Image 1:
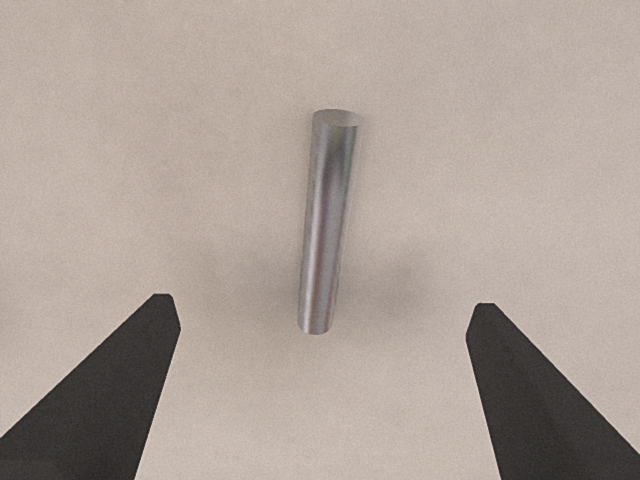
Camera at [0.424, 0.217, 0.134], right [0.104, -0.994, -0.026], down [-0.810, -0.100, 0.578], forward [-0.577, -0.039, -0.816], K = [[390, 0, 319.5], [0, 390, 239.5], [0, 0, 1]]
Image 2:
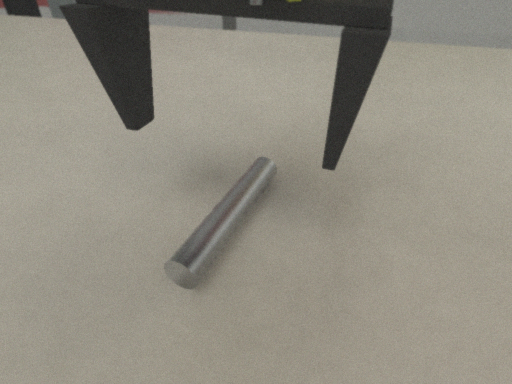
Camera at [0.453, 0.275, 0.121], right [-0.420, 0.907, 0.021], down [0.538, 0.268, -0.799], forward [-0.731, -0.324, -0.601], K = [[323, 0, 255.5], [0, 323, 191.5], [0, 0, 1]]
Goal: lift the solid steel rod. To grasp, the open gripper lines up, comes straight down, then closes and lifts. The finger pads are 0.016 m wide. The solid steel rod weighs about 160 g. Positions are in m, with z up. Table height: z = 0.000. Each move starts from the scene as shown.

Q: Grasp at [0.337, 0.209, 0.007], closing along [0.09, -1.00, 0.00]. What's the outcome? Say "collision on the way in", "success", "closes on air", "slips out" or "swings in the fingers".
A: success

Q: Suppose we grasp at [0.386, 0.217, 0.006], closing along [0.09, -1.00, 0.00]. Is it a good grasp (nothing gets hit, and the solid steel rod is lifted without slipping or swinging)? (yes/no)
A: yes

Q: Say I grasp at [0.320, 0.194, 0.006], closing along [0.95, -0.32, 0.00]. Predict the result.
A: It slips out as the fingers close.

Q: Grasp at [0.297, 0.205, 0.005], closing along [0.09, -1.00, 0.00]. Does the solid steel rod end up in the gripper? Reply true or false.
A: true

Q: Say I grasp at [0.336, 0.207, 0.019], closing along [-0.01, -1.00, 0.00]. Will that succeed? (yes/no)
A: no

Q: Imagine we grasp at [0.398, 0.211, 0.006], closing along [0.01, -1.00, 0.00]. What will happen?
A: The fingers miss it, and close on air.

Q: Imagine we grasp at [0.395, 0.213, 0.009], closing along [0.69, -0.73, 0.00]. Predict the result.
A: A finger catches its edge, and pushes it aside.

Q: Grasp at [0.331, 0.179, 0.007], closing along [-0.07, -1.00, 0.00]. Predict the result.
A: It's held firmly, and lifts cleanly.

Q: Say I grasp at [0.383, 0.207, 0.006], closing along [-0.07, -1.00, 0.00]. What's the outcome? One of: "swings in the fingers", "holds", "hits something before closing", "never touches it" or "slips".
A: holds

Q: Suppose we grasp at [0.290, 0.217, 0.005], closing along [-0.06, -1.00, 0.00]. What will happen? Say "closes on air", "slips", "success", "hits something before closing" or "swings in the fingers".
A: success
